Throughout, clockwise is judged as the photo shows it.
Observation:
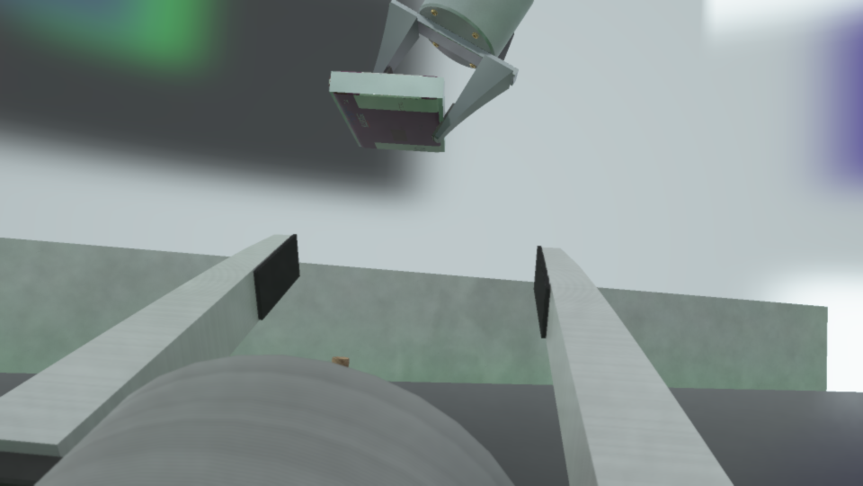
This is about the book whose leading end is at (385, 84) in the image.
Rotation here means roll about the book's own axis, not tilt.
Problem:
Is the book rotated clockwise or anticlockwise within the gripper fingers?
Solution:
anticlockwise
